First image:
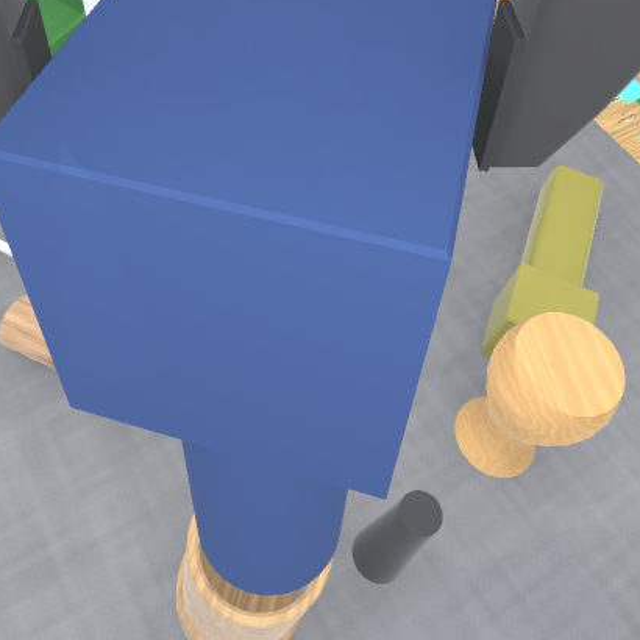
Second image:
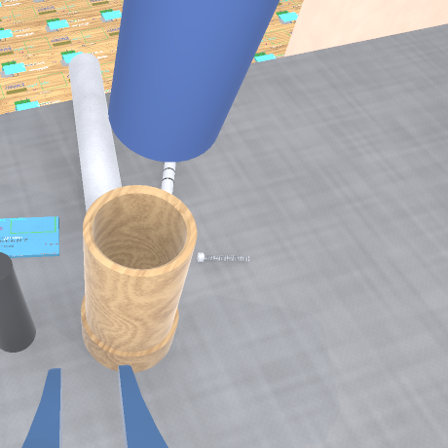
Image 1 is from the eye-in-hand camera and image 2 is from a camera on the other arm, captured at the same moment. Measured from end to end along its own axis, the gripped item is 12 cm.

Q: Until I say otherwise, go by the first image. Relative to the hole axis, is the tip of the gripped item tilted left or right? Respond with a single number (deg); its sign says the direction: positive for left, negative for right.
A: -6
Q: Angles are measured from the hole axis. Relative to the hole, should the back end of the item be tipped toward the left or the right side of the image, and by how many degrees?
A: Toward the right side, 6 degrees
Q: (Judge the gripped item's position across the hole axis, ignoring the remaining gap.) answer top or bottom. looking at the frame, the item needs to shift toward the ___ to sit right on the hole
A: top
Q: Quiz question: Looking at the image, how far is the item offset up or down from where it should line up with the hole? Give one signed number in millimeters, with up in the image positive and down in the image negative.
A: -5 mm
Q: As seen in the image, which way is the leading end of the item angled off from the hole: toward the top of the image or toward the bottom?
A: bottom
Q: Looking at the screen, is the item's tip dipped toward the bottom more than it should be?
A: Yes
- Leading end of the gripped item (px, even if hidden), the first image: (269, 521)
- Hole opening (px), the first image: (260, 543)
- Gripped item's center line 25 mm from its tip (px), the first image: (269, 470)
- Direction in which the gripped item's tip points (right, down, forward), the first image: [0.00, 0.69, 0.72]
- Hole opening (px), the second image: (139, 227)
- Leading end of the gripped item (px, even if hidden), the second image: (162, 120)
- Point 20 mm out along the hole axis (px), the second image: (144, 186)
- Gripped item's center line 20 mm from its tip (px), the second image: (179, 63)
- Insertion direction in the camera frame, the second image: [0.00, 0.57, 0.82]
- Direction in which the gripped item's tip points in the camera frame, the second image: [-0.07, 0.44, 0.89]
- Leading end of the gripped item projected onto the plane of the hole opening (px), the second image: (149, 217)
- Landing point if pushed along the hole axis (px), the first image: (251, 562)
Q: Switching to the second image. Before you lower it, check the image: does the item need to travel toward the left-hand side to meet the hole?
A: Yes
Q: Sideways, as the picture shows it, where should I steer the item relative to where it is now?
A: Further left
